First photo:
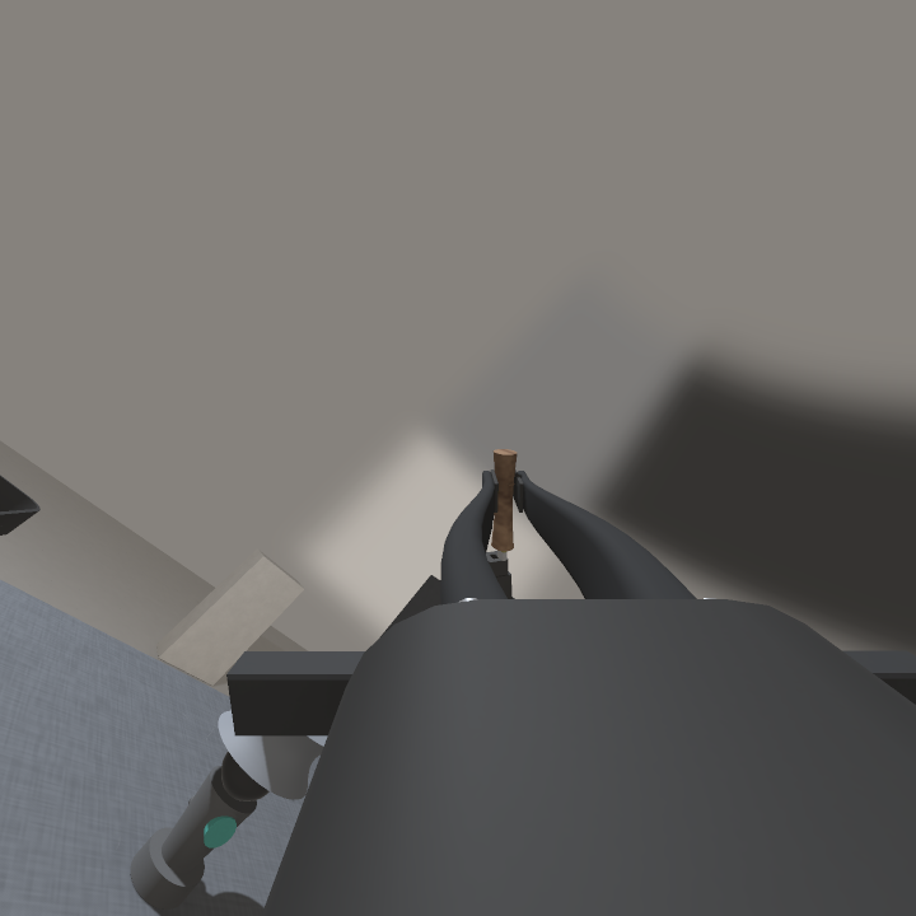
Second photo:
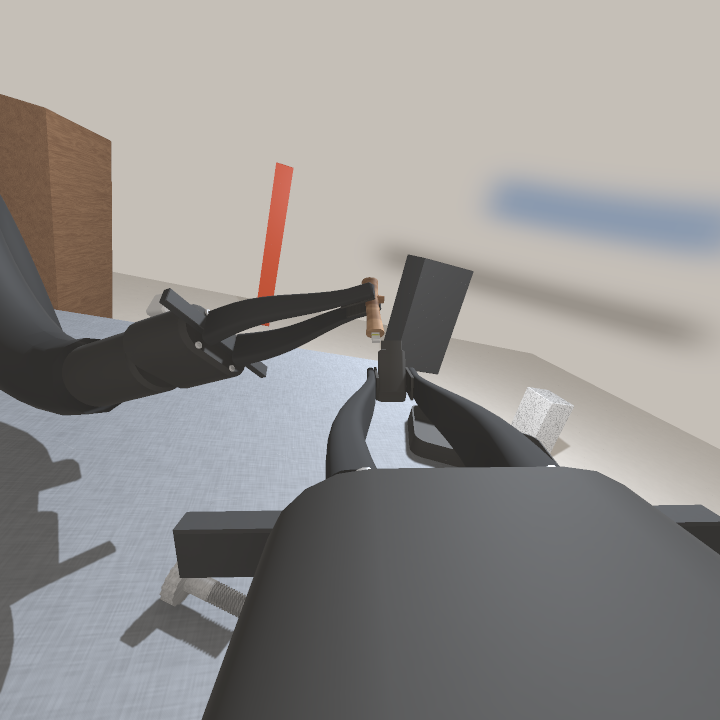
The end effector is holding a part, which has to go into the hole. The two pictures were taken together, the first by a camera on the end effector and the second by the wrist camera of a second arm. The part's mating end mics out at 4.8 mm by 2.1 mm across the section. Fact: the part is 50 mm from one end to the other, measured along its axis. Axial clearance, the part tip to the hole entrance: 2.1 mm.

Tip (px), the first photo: (502, 558)
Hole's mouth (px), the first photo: (494, 556)
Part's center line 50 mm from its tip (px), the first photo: (505, 452)
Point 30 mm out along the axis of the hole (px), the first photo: (493, 495)
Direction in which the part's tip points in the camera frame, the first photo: [0.00, 0.97, 0.25]
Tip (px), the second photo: (376, 342)
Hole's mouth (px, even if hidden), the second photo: (391, 345)
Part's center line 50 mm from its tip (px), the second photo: (369, 282)
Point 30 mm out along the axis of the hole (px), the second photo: (390, 307)
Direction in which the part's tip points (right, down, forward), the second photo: [0.07, 0.84, -0.54]
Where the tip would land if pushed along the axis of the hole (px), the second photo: (376, 344)
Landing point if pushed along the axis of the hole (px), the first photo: (502, 563)

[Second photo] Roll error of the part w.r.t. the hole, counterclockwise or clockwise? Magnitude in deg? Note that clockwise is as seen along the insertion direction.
Can't tell exactly from this view: somewhere between 14° clockwise and 18° counterclockwise. A closer look or another angle would help.

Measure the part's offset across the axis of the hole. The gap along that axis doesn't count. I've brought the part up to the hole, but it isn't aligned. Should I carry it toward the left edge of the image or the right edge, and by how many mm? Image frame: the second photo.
The right edge, 8.9 mm

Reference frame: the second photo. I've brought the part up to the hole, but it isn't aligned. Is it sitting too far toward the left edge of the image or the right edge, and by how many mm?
The left edge, 8.9 mm

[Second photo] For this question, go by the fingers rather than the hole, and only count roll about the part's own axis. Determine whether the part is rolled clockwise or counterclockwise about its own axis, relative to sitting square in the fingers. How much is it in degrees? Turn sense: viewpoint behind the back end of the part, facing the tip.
Can't tell exactly from this view: probably between 12° counterclockwise and 44° counterclockwise. I'd look again from closer, or from another side.

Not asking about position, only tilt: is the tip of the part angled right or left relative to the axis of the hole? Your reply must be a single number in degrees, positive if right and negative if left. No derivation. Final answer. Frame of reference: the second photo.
6

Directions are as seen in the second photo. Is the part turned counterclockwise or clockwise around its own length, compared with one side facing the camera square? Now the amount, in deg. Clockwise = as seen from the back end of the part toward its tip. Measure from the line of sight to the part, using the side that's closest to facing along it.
Can't tell exactly from this view: somewhere between 28° clockwise and 21° counterclockwise. A closer look or another angle would help.

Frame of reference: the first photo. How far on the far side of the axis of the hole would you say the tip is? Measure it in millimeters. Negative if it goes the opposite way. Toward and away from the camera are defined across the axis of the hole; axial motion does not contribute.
-8.1

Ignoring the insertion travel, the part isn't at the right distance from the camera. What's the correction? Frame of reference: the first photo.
Move it farther from the camera.
